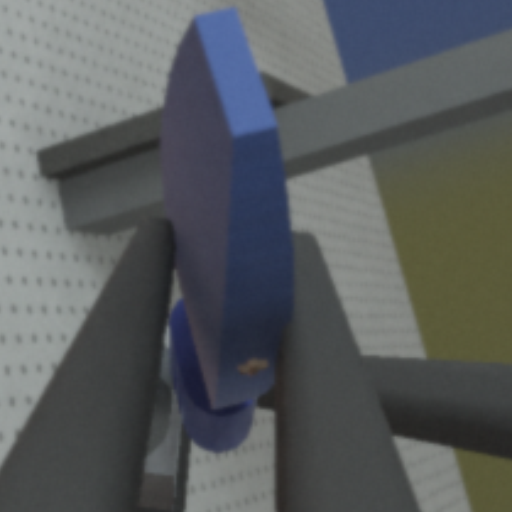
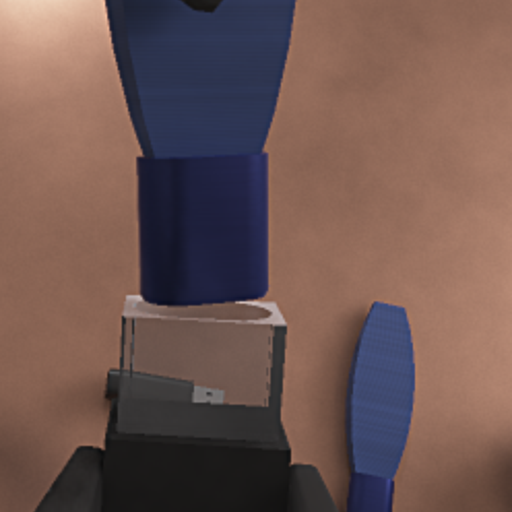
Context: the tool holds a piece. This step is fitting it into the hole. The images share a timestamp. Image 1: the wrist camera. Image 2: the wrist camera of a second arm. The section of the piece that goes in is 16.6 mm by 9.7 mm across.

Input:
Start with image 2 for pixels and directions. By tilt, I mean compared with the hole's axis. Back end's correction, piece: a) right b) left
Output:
a
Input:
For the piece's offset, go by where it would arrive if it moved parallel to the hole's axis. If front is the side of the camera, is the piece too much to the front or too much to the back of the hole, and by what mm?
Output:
Too much to the front, 11 mm.
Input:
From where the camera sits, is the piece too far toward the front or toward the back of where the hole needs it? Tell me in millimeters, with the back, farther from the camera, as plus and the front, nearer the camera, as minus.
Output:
-11 mm
